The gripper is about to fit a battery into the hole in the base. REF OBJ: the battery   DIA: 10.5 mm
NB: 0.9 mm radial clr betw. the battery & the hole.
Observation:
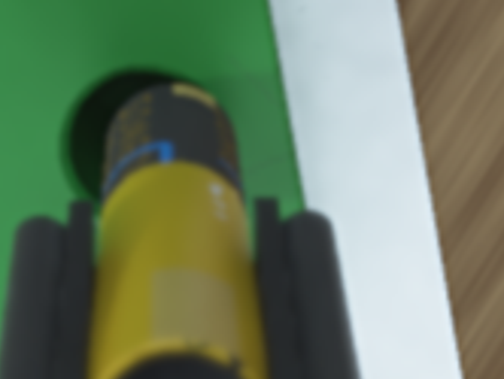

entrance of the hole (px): (143, 147)
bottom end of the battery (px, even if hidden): (172, 146)
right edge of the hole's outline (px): (219, 148)
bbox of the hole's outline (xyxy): [67, 73, 219, 221]
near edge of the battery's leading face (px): (172, 85)
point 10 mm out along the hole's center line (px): (142, 194)
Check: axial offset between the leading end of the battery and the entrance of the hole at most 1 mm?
yes
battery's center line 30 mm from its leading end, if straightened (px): (175, 312)
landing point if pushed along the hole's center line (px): (172, 145)
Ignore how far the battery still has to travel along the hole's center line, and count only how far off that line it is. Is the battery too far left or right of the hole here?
right
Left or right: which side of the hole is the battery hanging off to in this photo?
right
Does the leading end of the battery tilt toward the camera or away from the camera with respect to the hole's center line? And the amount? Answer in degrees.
toward, 0.6°
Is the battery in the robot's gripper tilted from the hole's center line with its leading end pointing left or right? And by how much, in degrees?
left, 0.1°
